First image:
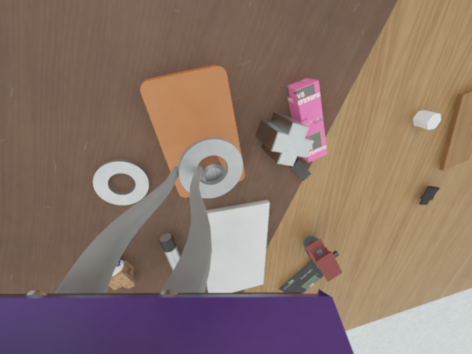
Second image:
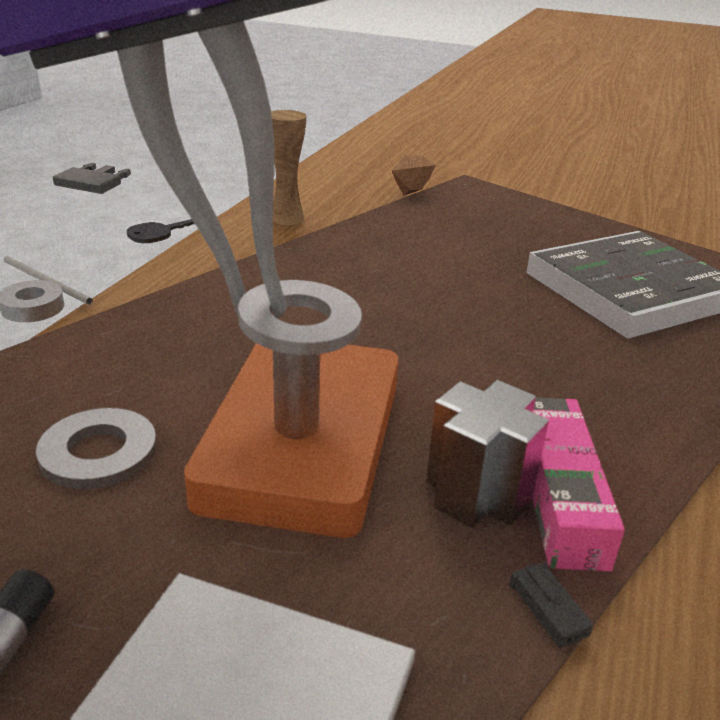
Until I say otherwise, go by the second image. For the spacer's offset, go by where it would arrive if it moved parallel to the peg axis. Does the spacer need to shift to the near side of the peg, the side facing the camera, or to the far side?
near
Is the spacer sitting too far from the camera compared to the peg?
Yes
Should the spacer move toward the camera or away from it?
toward
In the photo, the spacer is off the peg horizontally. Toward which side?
The right side
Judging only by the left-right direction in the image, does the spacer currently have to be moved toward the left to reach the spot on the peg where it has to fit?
Yes
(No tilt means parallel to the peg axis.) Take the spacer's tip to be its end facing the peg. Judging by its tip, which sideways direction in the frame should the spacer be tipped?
Right
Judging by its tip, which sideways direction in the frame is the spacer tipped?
Left
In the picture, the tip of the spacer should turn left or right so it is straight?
right
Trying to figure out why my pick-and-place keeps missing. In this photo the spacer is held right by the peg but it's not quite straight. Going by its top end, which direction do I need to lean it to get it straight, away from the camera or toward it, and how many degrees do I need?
Away from the camera, 1.7°
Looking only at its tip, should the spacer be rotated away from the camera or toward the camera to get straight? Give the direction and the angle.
Toward the camera, 1.7°
